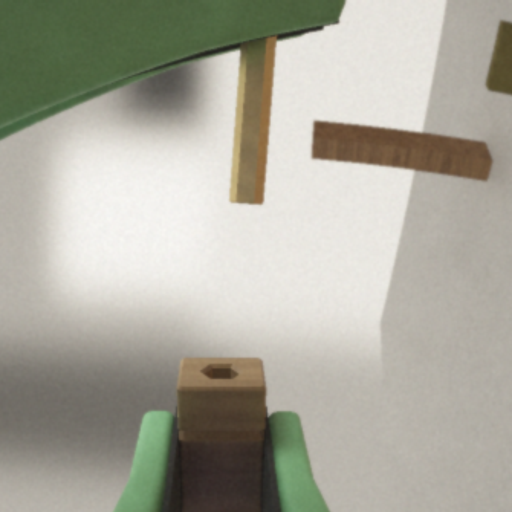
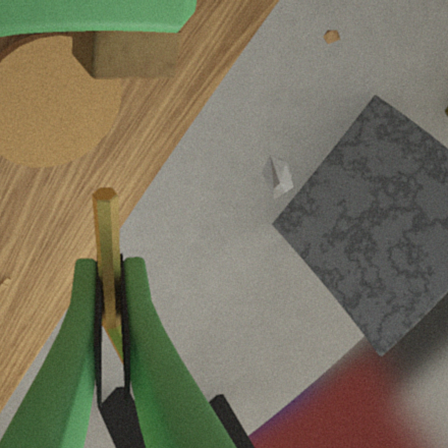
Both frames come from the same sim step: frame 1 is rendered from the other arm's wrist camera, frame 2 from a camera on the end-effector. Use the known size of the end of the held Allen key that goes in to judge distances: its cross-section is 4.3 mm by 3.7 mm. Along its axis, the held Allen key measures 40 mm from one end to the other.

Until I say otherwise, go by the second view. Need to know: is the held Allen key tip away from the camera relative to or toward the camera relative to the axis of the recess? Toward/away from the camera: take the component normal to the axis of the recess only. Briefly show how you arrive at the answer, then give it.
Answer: The second view: tip at [105, 193], recess at [120, 65]
The first view: tip at [246, 204], recess at [221, 371]
Let g be the gap along the axis, d the offset away from the second view's camera, and s the offset to the right in the second view
s ≈ -0.7 mm
In the second view it looks 20.3 mm out along the axis: 0.96 g - 0.29 d = 20.3
In the first view it looks 2.9 mm across the axis (right is positive): 0.95 d - 0.32 s = 2.9
Solving: g = 22.0 mm, d = 2.8 mm
Answer: Away
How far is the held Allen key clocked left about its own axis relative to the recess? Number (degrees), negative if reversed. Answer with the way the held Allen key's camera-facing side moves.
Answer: -7
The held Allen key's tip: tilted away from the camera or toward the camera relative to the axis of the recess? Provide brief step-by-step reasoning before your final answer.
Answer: Tip at [105, 193]
30 mm back along its center line: [111, 304]
If it were straight, that would be at [95, 316]
The difference has a component of 11.8 px away from the camera
At about 3.61 px/mm, that's 11.8 / 3.61 = 3.3 mm
Its tail end leans asin(3.3 / 30) = 6° that way, so its tip points toward the camera
Answer: Toward
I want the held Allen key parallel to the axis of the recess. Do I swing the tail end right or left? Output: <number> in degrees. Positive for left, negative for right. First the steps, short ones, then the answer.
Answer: Tip at [105, 193]
30 mm back along its center line: [111, 304]
If it were straight, that would be at [95, 316]
The difference has a component of 14.8 px right
At about 4.8 px/mm, that's 14.8 / 4.8 = 3.1 mm
Its tail end leans asin(3.1 / 30) = 6° that way, so its tip points left
Answer: +6
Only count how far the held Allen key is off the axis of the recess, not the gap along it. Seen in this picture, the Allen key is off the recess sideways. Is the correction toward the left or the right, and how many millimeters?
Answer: Toward the right, 0.7 mm
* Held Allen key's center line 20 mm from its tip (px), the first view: [258, 45]
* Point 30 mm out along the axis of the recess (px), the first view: [221, 139]
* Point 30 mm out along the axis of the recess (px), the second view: [105, 243]
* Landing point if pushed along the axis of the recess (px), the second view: [116, 59]
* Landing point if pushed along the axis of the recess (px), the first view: [243, 370]
